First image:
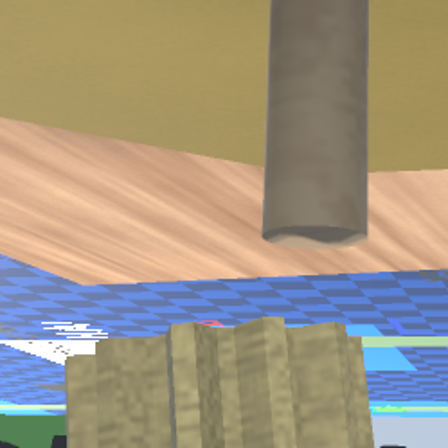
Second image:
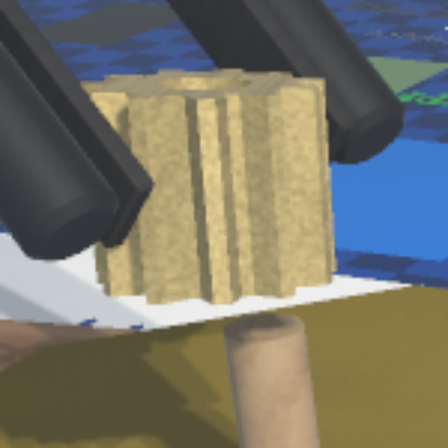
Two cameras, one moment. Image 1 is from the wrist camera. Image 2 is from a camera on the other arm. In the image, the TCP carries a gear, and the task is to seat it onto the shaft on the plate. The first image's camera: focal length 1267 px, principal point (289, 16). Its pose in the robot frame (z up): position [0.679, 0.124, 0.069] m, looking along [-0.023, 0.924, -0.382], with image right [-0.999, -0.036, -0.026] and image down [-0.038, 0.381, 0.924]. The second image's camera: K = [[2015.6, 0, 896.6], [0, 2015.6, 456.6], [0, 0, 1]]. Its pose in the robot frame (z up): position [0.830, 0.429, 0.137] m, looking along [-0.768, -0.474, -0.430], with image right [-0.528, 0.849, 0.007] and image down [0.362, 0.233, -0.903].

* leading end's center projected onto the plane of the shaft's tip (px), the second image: (230, 357)
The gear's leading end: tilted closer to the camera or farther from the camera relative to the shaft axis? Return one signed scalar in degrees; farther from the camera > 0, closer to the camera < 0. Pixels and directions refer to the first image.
3
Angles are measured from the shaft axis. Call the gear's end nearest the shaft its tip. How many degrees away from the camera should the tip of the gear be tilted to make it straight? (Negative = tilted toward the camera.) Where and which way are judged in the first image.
-3°
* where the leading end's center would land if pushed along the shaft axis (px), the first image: (219, 243)
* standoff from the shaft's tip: 10.0 mm
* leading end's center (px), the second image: (219, 279)
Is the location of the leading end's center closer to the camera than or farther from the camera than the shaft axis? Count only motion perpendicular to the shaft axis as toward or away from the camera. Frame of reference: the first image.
farther
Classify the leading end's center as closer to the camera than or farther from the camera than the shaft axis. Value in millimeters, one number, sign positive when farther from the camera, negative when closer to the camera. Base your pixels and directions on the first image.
3.9
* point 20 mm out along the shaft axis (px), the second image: (242, 172)
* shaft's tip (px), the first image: (314, 237)
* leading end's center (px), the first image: (214, 352)
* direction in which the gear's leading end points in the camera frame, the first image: [-0.10, -0.90, 0.43]
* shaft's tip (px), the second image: (263, 327)
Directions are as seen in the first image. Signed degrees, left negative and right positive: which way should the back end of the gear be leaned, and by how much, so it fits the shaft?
-7°
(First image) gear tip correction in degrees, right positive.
7
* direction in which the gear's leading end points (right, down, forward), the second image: [-0.02, 0.95, 0.31]
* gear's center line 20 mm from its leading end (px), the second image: (205, 109)
